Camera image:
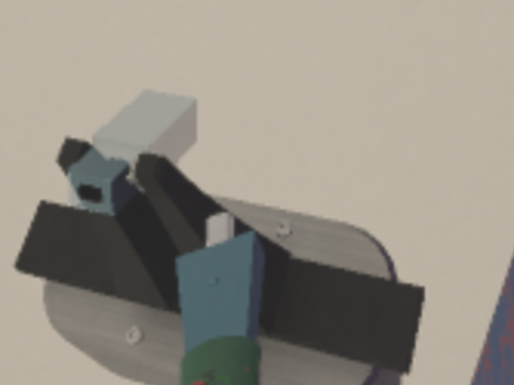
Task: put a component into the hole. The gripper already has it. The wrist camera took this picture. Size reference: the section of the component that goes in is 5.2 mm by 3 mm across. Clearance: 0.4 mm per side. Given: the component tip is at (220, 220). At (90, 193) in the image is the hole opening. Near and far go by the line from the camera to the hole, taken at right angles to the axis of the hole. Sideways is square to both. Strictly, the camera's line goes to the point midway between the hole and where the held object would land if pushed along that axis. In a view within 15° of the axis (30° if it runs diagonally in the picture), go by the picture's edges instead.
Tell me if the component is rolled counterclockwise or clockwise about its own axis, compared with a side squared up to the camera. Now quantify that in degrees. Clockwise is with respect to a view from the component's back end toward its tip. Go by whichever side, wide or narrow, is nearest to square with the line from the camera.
Unclear from this view: probably between 2° counterclockwise and 40° counterclockwise. I'd look again from closer, or from another side.

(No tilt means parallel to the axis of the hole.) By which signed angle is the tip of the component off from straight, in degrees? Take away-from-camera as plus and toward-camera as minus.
+15°

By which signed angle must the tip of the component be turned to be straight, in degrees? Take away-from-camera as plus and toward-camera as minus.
-15°

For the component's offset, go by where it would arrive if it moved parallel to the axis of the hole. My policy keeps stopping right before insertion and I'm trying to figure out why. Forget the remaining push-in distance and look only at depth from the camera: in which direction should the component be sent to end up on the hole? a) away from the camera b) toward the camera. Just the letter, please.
a

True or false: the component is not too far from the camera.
True

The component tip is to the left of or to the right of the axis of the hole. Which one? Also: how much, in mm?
23.1 mm right

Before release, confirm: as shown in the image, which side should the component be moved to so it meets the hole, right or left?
Left

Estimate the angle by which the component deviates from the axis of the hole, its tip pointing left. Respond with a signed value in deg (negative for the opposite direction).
16

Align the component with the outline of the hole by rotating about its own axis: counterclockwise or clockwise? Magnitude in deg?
Can't tell exactly from this view: probably between 39° clockwise and 1° clockwise. A closer look or another angle would help.

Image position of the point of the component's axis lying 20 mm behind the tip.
(220, 279)

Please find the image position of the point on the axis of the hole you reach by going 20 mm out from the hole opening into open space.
(39, 243)

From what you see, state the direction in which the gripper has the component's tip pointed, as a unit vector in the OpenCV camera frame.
[0.02, -0.29, 0.96]

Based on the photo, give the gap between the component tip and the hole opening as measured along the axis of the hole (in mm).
2.5

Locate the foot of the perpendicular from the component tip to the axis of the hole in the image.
(84, 199)

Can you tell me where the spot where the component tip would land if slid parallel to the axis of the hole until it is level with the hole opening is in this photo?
(225, 214)
